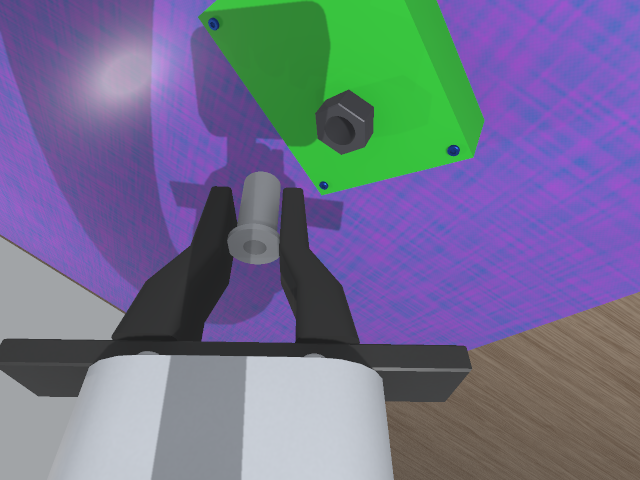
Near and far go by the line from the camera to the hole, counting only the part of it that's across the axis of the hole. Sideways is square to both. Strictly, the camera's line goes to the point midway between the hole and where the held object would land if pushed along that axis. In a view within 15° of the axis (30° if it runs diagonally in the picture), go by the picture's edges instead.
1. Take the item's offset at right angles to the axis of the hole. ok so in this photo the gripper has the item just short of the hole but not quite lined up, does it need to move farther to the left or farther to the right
farther to the right
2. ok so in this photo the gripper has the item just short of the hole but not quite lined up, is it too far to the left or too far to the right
too far to the left
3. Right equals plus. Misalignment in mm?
-11 mm
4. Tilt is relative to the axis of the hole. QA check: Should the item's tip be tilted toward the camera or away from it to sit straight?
The tip should be tilted 12.6° toward the camera.
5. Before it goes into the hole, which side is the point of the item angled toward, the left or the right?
It's angled toward the left.
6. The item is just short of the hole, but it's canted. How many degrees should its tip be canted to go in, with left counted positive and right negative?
-20.9°
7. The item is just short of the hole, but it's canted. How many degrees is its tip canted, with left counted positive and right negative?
+20.9°
